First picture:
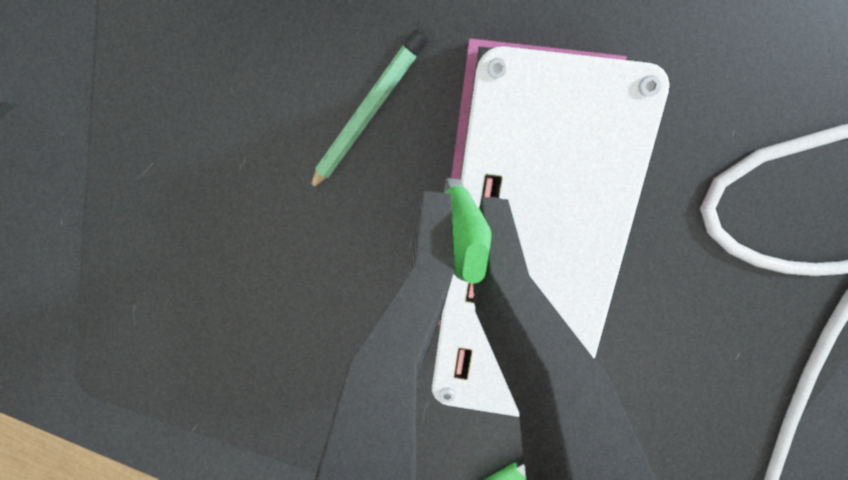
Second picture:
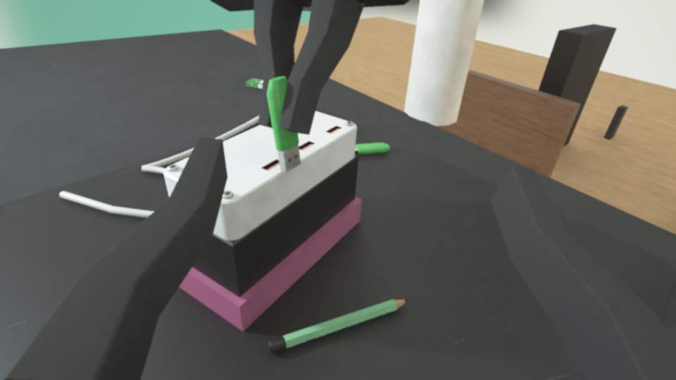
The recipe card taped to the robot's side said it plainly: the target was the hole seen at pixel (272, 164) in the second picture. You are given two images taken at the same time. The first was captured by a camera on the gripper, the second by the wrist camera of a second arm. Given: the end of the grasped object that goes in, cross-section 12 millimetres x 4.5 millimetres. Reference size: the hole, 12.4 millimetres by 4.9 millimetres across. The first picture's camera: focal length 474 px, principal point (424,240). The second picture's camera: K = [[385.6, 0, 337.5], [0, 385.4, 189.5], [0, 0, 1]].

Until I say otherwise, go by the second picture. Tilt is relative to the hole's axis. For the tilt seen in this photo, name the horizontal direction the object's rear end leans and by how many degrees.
Left, 7°
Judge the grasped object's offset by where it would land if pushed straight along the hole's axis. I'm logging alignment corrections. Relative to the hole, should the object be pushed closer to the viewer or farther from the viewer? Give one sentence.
It should be pushed farther from the viewer.
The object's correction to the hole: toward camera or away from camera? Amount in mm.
Away from camera, 6.2 mm.
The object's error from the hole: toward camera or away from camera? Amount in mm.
Toward camera, 6.2 mm.
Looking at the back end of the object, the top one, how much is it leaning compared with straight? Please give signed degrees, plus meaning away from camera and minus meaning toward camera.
+7°
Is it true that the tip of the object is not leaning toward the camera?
No
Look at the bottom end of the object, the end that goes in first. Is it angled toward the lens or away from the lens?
toward
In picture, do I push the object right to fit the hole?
No
